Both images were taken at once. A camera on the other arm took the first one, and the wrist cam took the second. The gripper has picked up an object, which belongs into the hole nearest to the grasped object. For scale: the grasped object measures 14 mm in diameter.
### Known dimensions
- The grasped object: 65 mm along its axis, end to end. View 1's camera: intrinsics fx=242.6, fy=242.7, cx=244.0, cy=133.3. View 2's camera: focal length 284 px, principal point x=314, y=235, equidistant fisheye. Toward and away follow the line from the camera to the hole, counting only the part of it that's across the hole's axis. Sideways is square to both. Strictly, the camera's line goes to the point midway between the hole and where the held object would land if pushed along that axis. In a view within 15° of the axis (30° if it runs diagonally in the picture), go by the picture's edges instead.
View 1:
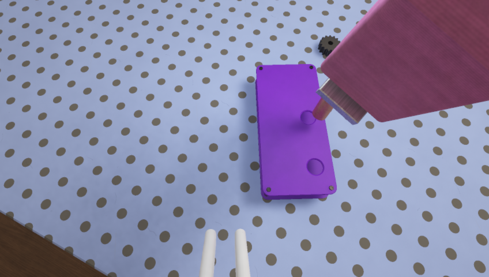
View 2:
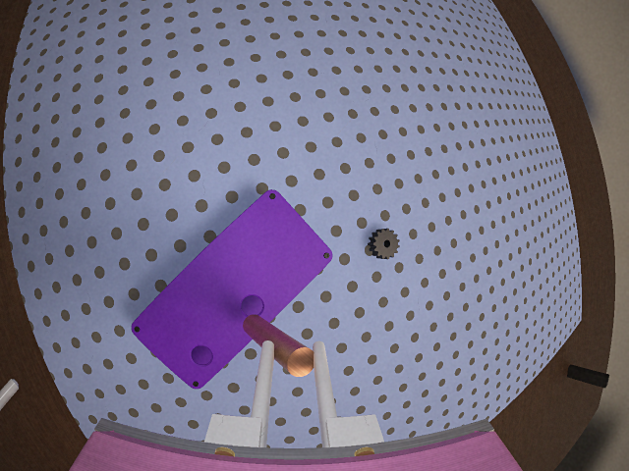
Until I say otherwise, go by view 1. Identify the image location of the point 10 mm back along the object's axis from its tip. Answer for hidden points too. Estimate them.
x=323, y=107

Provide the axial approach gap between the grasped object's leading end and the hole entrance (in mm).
17.5 mm

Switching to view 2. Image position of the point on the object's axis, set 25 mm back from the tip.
x=267, y=336

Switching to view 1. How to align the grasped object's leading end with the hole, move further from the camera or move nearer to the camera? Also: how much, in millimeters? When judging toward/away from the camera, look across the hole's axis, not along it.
further, 2.2 mm

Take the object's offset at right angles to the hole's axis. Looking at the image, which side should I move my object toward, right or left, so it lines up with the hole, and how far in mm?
Left, 8.1 mm

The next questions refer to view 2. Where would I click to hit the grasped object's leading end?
x=253, y=324

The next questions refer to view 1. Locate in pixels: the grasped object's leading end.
x=319, y=114

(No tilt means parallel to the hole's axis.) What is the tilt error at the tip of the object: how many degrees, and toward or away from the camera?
13.8° toward the camera

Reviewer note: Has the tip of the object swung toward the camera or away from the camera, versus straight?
The tip has swung 13.8° toward the camera.

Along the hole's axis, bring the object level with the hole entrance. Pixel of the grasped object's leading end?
x=314, y=122

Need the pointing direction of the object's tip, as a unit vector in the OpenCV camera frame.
[-0.17, 0.55, 0.82]

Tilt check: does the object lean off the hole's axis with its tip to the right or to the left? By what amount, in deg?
left, 3.1°

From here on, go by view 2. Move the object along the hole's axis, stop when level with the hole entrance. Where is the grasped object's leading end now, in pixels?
x=251, y=318

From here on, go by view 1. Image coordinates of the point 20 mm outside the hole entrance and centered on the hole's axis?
x=313, y=107

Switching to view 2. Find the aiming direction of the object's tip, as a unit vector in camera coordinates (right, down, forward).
[-0.51, 0.02, 0.86]

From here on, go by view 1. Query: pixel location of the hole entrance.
x=308, y=117

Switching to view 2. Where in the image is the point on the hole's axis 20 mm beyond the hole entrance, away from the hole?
x=254, y=313

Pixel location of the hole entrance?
x=252, y=306
